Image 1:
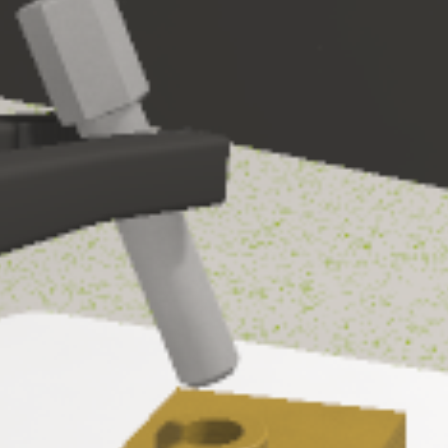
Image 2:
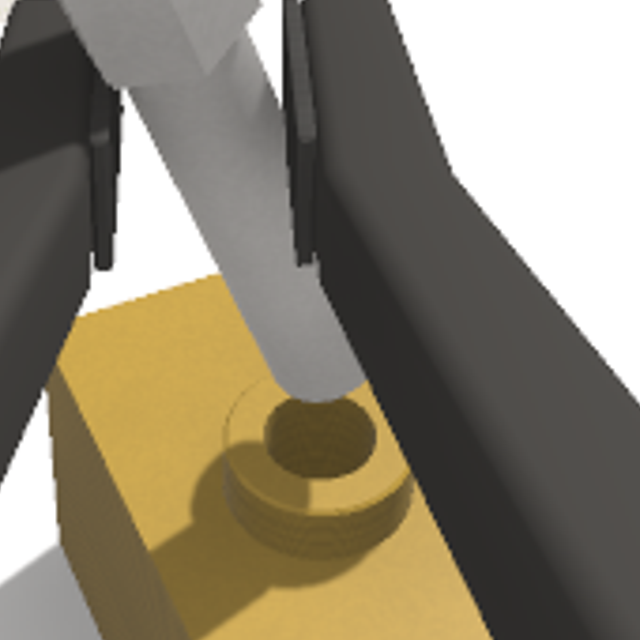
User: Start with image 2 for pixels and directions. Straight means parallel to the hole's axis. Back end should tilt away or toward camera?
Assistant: away
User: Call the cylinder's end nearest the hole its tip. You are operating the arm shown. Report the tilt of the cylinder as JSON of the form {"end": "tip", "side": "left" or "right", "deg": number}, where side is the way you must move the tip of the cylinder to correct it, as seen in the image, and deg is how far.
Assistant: {"end": "tip", "side": "left", "deg": 16}
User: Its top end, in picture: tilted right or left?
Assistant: left
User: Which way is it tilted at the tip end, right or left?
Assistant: right
